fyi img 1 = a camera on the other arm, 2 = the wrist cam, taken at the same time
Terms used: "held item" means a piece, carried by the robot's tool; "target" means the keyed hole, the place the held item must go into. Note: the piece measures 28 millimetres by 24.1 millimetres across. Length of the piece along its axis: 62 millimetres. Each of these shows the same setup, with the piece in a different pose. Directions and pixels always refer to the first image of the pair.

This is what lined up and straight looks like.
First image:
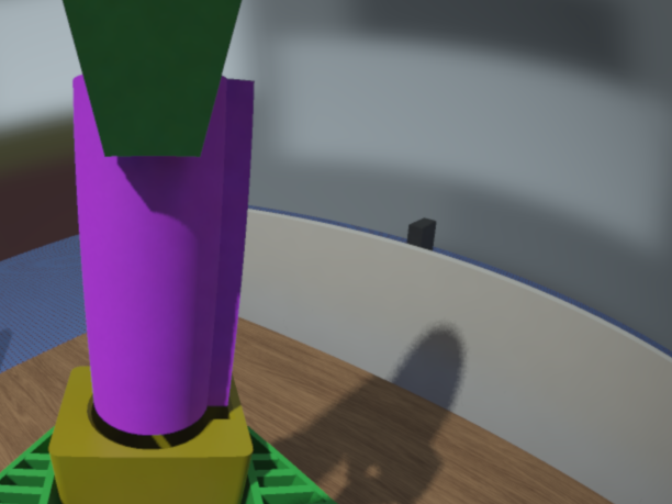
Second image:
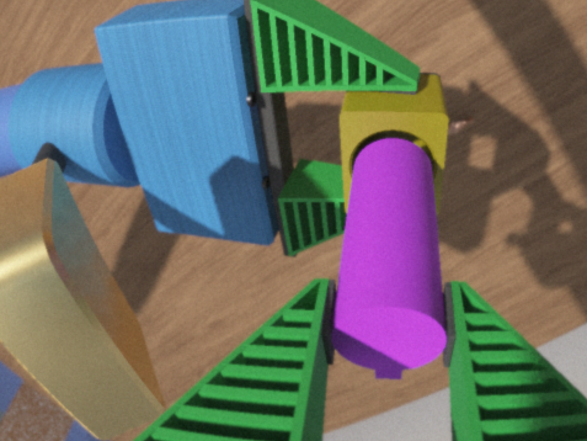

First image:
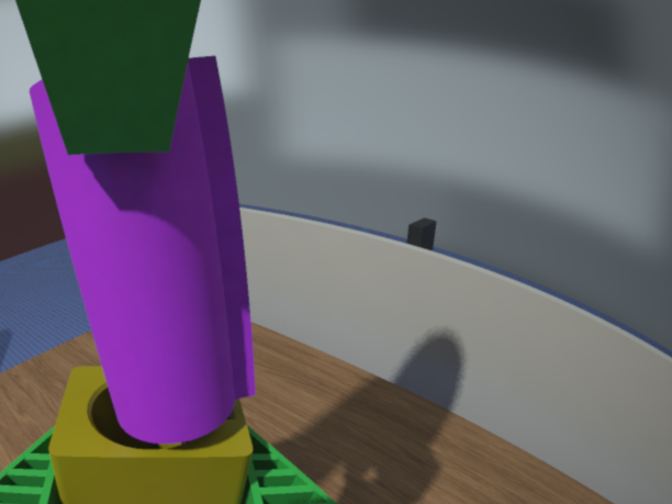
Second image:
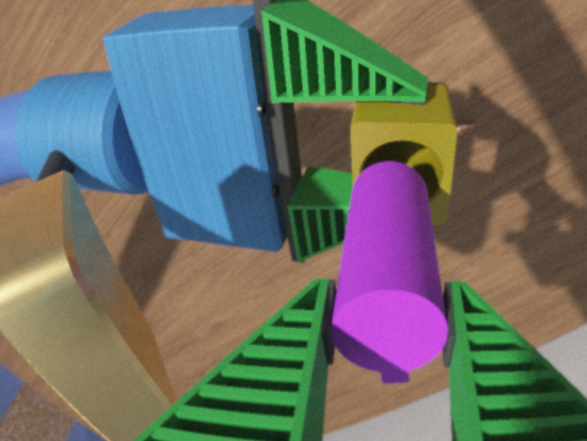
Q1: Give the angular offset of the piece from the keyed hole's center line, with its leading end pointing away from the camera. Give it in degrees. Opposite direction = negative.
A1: -0.3
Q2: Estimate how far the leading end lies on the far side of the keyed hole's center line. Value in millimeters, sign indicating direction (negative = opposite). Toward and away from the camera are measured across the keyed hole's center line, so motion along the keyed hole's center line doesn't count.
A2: -4
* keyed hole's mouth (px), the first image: [151, 405]
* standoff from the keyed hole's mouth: 4 mm

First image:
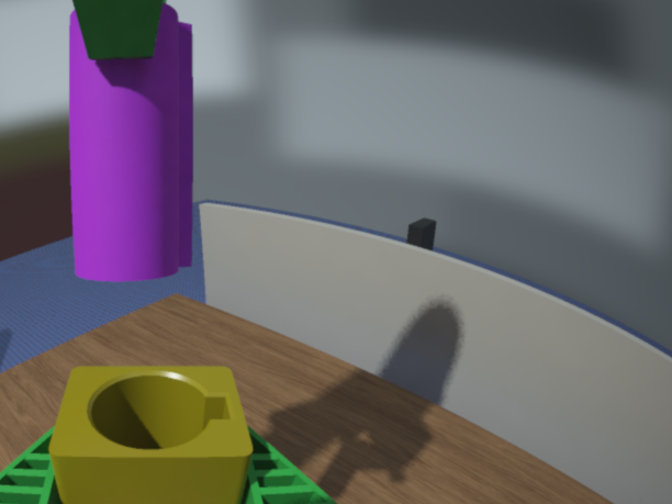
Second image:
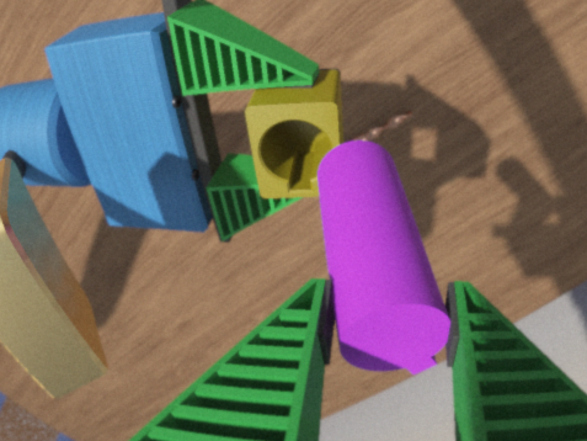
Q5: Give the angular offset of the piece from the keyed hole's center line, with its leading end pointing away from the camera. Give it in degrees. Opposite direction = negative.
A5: -7.5
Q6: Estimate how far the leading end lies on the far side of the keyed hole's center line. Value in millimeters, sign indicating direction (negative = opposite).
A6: 22
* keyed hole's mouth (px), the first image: [151, 405]
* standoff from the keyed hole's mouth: 23 mm

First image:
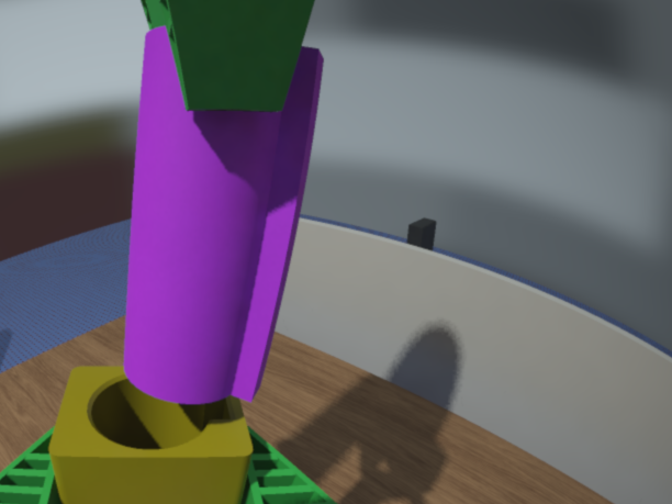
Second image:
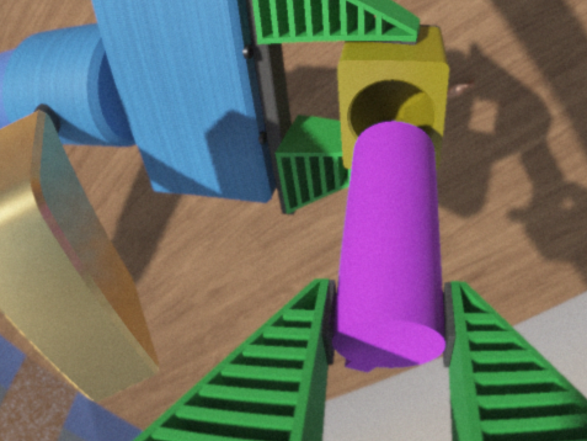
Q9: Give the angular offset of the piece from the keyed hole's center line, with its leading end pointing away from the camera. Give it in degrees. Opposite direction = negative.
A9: 0.2
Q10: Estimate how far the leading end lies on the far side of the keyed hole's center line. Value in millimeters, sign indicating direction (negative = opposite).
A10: 1
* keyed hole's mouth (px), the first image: [151, 405]
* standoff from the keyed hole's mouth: 9 mm

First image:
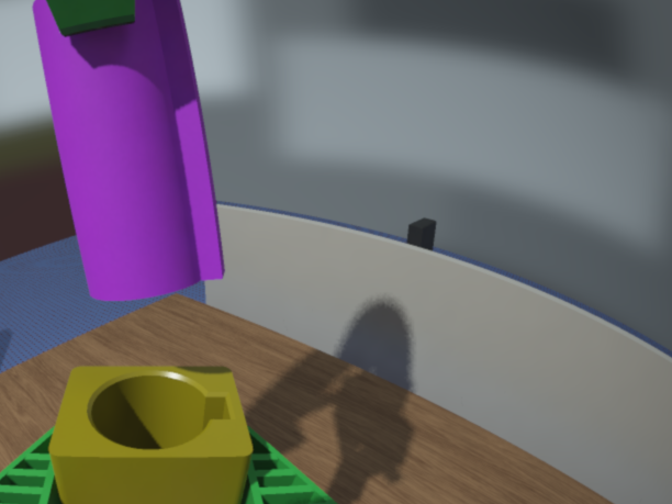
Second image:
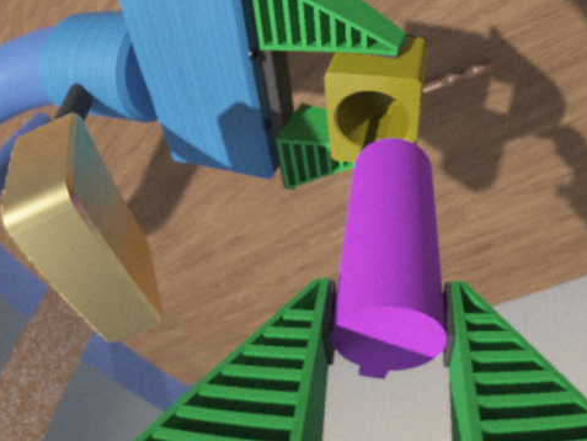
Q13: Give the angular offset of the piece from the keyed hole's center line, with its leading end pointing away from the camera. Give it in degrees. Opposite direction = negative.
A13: -6.2
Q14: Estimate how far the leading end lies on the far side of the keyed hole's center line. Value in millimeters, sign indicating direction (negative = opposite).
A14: 10
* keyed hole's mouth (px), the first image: [151, 405]
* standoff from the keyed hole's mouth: 24 mm

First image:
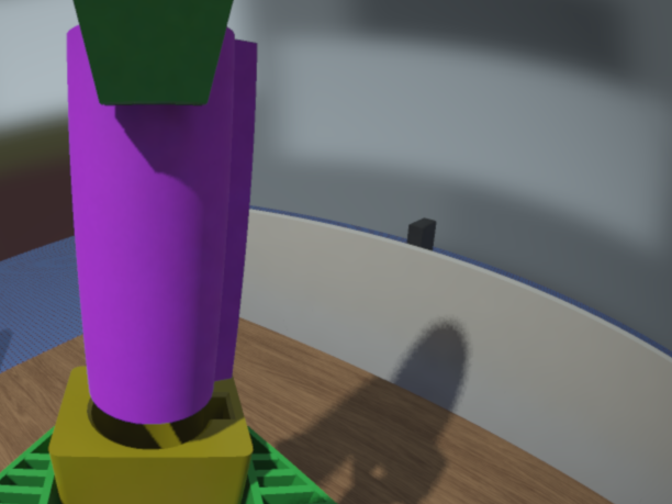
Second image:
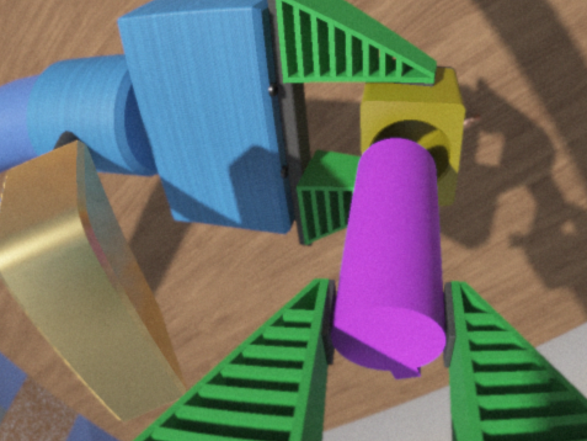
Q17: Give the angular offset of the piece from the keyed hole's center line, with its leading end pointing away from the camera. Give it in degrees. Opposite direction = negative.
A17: 0.7
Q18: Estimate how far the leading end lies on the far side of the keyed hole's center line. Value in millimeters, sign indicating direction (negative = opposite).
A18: -4
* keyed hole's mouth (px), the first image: [151, 405]
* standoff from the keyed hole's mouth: 9 mm
